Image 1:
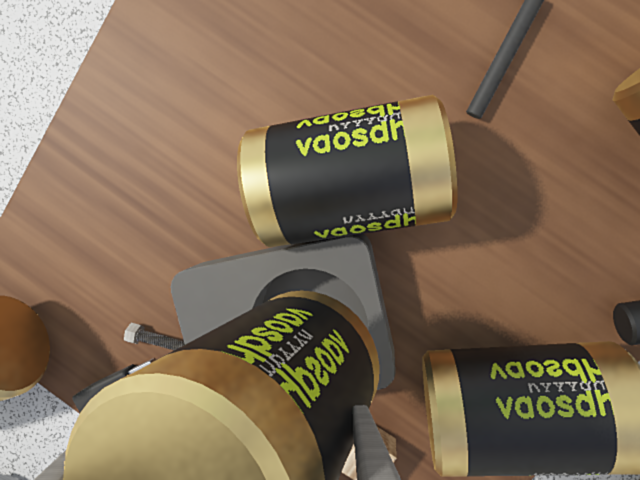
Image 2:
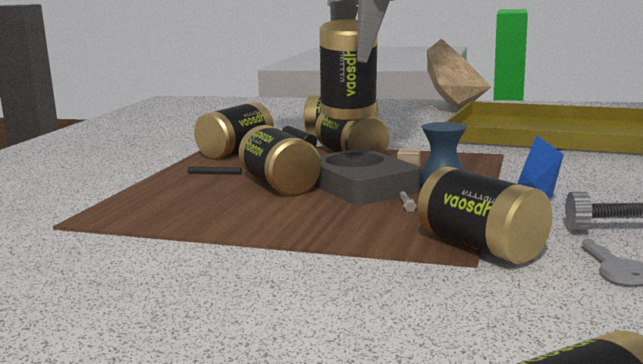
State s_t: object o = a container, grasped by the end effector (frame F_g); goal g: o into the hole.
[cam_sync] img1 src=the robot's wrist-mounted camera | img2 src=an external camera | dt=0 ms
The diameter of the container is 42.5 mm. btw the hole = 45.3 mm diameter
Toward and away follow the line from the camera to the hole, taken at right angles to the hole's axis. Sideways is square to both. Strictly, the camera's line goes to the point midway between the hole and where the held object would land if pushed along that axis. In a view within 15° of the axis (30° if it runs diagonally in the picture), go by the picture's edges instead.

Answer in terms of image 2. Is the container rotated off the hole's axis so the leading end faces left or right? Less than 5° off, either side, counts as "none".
none
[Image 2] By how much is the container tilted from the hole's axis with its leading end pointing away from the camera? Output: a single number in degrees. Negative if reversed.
+9.2
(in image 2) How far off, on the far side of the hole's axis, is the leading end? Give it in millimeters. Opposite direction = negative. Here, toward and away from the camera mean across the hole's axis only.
+5.5
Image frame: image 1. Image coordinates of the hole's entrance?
(308, 327)
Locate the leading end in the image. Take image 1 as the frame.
(309, 360)
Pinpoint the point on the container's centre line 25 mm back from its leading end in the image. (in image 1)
(275, 396)
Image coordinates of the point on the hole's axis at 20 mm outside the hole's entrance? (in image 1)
(297, 346)
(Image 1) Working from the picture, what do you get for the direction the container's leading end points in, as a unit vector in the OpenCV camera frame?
[0.29, -0.09, 0.95]
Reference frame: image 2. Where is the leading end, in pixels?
(348, 112)
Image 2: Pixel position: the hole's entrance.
(354, 159)
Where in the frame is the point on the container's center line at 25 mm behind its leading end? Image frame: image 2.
(348, 81)
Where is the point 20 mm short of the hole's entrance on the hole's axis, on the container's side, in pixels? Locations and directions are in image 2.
(354, 134)
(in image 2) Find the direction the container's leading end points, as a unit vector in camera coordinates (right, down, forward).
[0.01, 0.90, 0.43]
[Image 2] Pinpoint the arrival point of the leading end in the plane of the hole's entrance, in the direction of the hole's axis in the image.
(349, 157)
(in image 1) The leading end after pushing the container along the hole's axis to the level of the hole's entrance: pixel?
(325, 322)
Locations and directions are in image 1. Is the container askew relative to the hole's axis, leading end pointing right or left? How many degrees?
9.0° right
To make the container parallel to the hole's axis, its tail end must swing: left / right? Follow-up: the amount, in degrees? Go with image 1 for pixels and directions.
9.0° right
